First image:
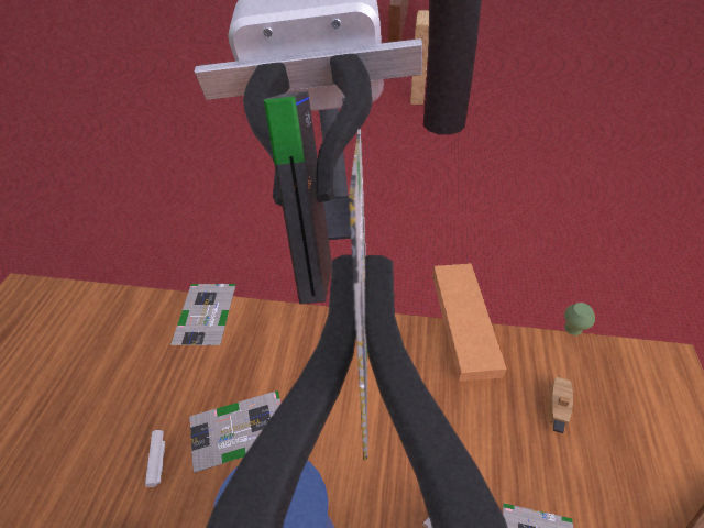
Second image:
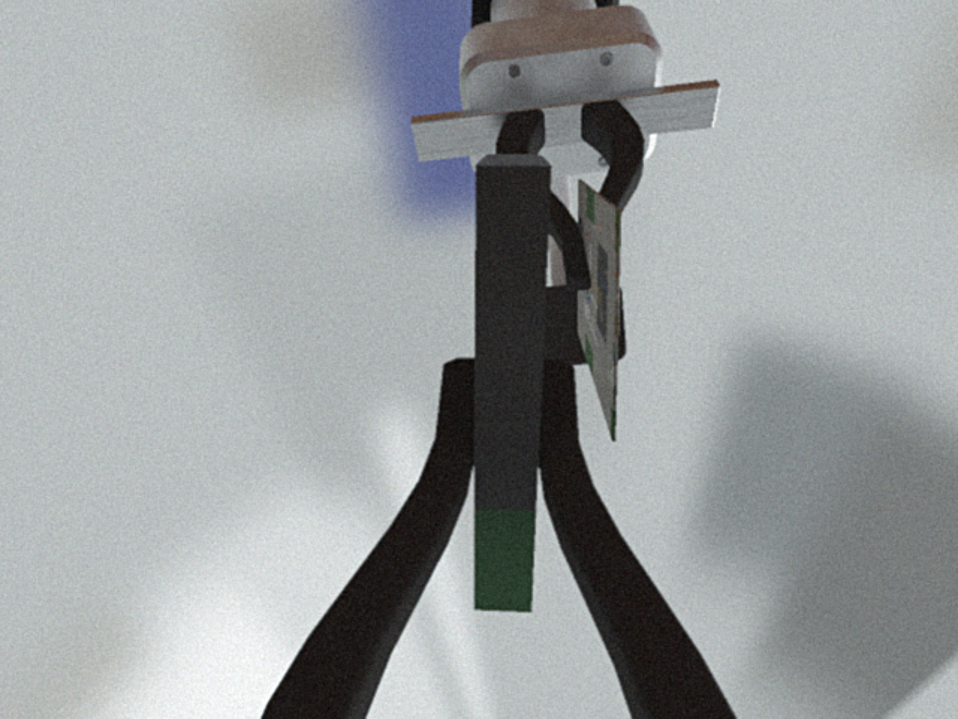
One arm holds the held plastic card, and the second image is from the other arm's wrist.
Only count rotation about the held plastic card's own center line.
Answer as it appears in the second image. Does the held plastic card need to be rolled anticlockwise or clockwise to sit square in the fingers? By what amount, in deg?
3° anticlockwise
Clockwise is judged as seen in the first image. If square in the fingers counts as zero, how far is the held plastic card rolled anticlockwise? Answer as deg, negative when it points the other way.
+3
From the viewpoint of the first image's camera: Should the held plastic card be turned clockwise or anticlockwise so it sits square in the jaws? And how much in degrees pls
3° clockwise
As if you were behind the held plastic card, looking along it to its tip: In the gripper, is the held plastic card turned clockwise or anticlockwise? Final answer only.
anticlockwise
